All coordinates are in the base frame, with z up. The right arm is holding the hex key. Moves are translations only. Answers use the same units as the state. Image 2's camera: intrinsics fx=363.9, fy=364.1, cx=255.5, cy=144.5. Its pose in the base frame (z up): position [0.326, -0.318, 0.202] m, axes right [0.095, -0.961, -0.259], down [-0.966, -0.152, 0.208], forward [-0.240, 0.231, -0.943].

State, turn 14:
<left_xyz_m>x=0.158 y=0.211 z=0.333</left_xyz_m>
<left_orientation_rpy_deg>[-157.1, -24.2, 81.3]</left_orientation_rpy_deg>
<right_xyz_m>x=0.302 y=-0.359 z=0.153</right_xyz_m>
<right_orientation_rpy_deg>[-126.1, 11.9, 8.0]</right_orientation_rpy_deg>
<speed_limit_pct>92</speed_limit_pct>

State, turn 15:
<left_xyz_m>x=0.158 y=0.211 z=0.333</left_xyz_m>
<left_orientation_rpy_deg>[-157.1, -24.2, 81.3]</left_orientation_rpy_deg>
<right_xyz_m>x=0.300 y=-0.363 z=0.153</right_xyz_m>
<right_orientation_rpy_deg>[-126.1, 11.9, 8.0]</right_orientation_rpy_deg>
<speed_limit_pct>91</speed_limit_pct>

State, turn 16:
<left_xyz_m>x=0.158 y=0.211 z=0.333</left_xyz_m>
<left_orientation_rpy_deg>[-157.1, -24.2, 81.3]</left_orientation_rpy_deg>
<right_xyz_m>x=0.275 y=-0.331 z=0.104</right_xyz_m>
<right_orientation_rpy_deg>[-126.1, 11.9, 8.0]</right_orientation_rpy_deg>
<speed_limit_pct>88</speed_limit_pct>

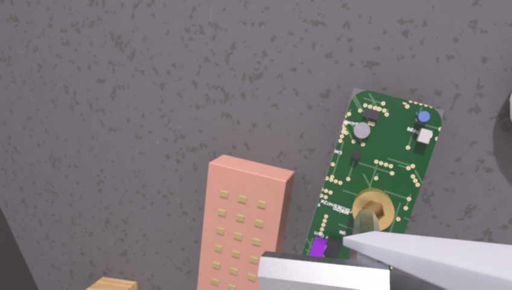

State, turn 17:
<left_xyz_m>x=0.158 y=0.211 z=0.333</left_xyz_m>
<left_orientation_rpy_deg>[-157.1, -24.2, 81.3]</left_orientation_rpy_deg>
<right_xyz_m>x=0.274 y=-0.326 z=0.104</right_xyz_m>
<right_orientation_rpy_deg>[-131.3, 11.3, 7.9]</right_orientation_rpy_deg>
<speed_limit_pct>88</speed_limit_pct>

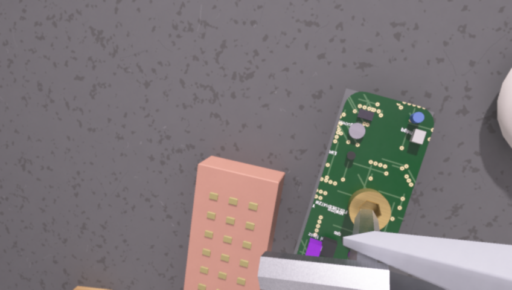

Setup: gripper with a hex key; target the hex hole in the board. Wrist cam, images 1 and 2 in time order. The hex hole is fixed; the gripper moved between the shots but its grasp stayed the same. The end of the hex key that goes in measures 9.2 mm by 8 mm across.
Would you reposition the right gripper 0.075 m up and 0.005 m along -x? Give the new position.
x=0.269 y=-0.326 z=0.179
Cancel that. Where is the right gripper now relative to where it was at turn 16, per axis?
x=-0.001 y=0.005 z=0.000
